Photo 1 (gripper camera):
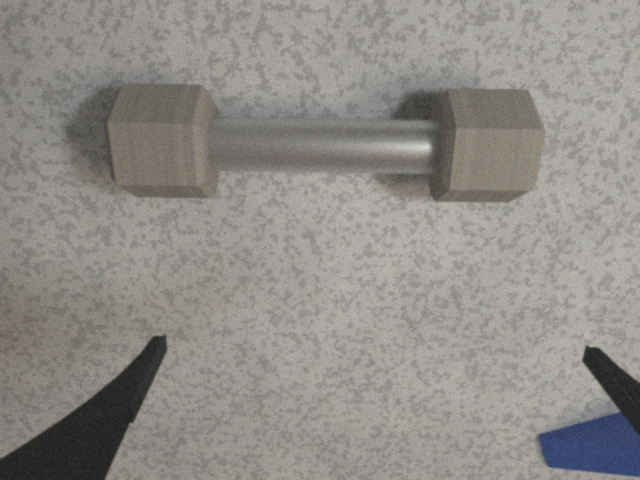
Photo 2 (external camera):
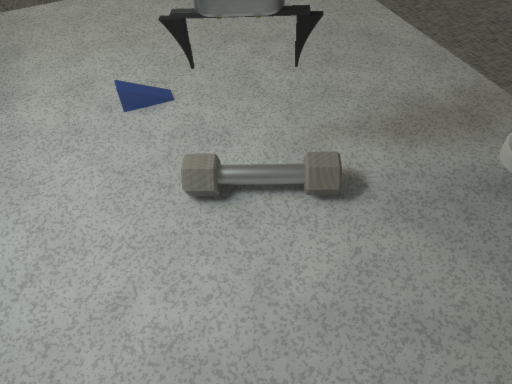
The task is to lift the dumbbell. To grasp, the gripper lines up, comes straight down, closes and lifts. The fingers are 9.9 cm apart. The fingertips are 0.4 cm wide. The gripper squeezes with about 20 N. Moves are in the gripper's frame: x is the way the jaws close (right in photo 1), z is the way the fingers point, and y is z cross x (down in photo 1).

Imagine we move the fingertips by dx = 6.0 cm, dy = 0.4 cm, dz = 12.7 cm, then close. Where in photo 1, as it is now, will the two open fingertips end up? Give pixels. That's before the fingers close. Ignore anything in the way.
[371, 197] and [583, 203]

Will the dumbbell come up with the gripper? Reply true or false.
false

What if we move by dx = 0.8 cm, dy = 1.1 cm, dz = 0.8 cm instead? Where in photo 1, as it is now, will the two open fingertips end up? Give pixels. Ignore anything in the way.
[210, 360] and [591, 370]

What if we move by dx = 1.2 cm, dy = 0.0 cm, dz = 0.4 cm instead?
[222, 333] and [625, 344]

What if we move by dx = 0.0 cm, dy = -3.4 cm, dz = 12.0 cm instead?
[237, 113] and [471, 120]
